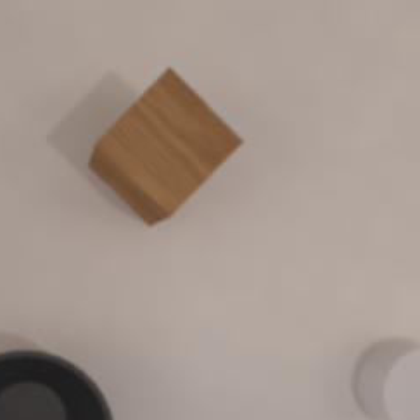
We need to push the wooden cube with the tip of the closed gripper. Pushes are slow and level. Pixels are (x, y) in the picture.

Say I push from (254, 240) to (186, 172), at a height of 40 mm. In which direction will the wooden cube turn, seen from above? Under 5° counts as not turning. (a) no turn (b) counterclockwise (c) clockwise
a
